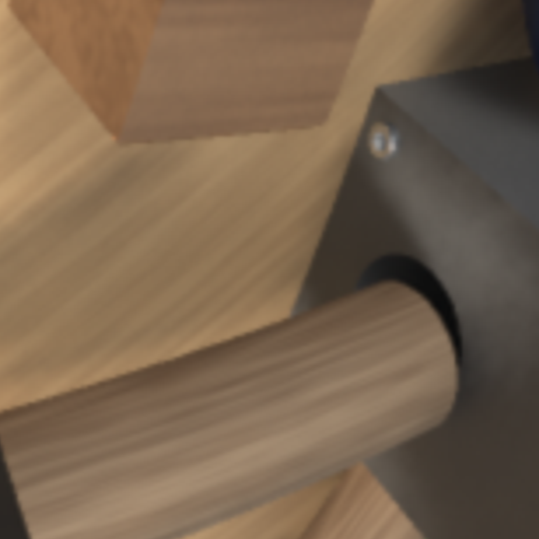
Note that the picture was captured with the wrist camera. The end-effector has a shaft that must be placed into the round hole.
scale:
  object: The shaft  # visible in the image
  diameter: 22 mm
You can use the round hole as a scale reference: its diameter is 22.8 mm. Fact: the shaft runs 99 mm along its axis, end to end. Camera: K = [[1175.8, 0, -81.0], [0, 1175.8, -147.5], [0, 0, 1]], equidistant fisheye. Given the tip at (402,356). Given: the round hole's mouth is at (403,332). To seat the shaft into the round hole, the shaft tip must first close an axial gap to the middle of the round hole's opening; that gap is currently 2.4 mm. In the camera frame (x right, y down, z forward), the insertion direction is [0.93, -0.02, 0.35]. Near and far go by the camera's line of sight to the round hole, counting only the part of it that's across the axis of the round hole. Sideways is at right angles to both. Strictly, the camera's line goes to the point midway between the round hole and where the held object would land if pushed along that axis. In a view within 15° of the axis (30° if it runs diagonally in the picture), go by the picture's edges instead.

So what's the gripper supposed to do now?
Swing the shaft's back end 4° toward the top of the picture and 4° nearer to the camera, pivoting on its tip. Shift the shaft 3.2 mm toward the top of the picture and 1.0 mm further from the camera. Then guide it straight in.
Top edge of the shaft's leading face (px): (376,284)
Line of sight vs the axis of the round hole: 49°
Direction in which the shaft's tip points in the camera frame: [0.94, -0.11, 0.33]
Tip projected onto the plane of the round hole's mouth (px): (414,352)
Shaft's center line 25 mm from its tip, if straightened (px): (256,404)
